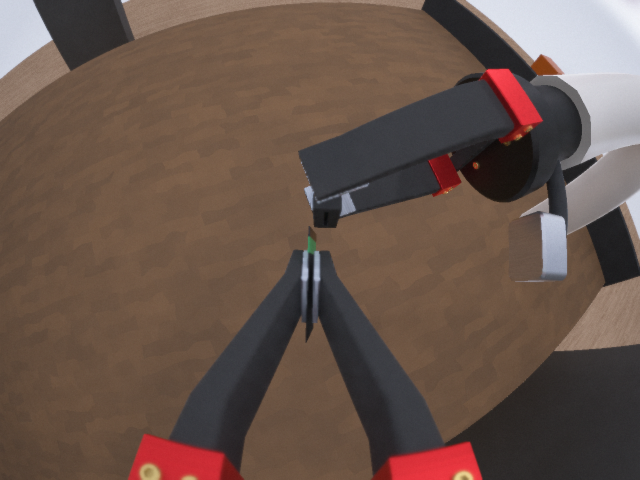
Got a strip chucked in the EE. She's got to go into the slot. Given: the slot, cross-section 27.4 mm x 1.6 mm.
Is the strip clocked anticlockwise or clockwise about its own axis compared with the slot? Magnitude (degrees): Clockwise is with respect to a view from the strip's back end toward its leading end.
anticlockwise, 5°

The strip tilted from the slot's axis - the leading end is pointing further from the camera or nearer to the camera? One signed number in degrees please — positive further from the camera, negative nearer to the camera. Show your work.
If it were straight, the strip would be seen about 79° from end-on
It's seen about 82° from end-on
Its back end leans 82 - 79 = 3° further from the camera, so its leading end points nearer to the camera
=> -3

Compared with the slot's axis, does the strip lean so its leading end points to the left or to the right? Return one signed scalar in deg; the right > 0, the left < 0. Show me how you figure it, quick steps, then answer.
Leading end at (312, 230)
30 mm back along its center line: (310, 300)
If it were straight, that would be at (310, 301)
The difference has a component of 0.1 px to the left
At about 2.37 px/mm, that's 0.1 / 2.37 = 0.0 mm
Its back end leans asin(0.0 / 30) = 0° that way
=> 0

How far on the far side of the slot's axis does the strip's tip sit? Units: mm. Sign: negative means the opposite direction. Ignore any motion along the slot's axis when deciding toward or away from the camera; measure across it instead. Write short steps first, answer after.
Leading end at (312, 230), slot at (325, 220)
Gap along the axis ≈ 6.2 mm
Pushed straight in, it lands at (313, 216)
Its miss has a component of 3.0 px nearer to the camera
Scale that way ≈ 0.52 px/mm
Offset = 3.0 / 0.52 = 5.8 mm
=> -5.8

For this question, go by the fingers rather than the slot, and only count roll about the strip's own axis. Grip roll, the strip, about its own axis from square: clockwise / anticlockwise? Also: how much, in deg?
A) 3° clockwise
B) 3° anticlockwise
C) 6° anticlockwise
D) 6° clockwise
C
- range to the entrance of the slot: 12.2 cm
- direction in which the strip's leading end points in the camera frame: [0.03, -0.99, 0.10]
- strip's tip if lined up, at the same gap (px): (325, 233)
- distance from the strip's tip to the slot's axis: 8.1 mm
